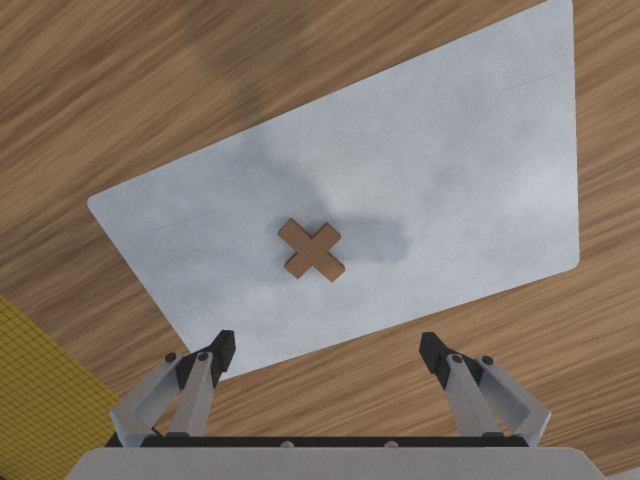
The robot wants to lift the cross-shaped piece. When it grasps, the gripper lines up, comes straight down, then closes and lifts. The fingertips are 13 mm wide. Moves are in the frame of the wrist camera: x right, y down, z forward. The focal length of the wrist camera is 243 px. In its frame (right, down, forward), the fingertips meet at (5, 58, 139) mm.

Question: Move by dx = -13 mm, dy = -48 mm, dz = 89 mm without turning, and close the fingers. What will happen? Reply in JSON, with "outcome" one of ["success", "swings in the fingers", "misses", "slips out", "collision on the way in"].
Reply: {"outcome": "success"}

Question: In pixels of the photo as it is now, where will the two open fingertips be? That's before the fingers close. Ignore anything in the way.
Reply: (254, 249) and (367, 251)
